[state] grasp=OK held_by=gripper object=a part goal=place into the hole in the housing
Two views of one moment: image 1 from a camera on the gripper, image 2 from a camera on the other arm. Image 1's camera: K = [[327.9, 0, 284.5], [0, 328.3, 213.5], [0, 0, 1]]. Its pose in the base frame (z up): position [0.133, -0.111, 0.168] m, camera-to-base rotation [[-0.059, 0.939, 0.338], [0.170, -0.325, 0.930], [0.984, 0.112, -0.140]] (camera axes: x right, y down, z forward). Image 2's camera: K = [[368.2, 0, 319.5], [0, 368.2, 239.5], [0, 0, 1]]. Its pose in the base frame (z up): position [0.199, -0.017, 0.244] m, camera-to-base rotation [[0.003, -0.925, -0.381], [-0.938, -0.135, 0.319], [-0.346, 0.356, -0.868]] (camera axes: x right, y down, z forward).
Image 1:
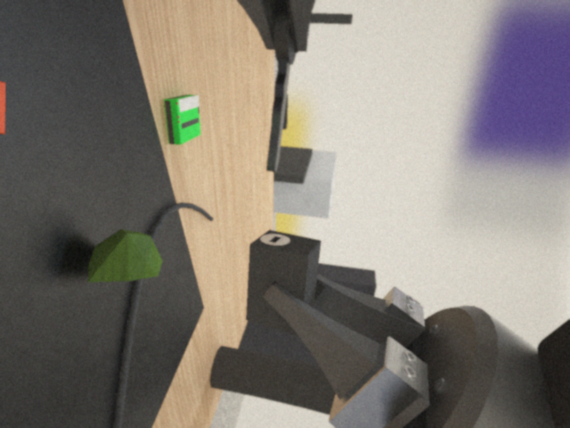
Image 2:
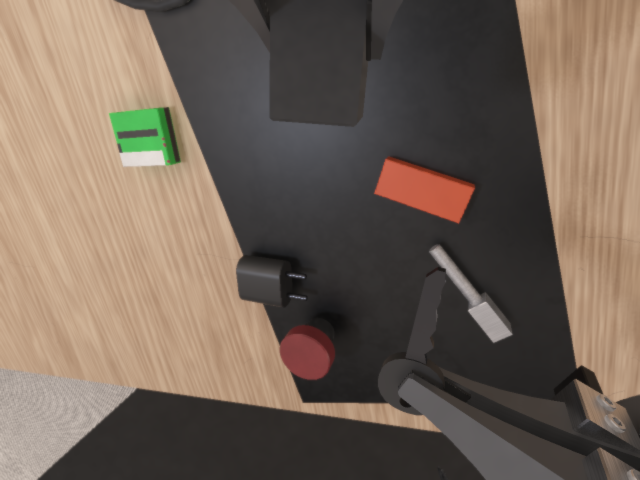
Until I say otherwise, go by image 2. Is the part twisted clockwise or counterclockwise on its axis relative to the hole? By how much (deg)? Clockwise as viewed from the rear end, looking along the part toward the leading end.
12.2° counterclockwise
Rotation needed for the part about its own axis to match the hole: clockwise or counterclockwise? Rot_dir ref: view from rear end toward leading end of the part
clockwise
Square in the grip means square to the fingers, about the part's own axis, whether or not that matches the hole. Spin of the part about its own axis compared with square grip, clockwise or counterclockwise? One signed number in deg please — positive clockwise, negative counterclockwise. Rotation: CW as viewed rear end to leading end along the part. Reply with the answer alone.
-0.1
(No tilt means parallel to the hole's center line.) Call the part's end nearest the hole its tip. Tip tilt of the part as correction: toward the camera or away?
As correction, the tip should be tilted 1.9° toward the camera.
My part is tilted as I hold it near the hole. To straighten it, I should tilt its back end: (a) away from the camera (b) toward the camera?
a
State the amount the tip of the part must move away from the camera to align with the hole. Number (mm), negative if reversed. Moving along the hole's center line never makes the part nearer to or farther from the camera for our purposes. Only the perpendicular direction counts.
9.1
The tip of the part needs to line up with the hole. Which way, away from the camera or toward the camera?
away
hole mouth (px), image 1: (275, 239)
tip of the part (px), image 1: (271, 171)
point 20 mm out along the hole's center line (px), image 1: (278, 194)
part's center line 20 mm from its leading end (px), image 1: (279, 100)
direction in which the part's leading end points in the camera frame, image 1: [-0.13, 0.96, 0.25]
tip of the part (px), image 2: (441, 269)
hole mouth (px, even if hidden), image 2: (327, 118)
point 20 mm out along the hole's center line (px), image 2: (323, 190)
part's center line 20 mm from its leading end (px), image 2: (425, 331)
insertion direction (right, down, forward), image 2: [0.06, -0.92, -0.39]
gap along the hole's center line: 35.6 mm
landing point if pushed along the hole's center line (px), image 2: (470, 132)
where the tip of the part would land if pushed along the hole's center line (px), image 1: (263, 279)
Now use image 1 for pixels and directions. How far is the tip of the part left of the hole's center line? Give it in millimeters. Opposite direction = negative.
3.1
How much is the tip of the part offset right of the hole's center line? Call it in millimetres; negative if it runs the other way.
-3.1
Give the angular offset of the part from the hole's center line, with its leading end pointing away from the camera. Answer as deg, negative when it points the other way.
-2.5
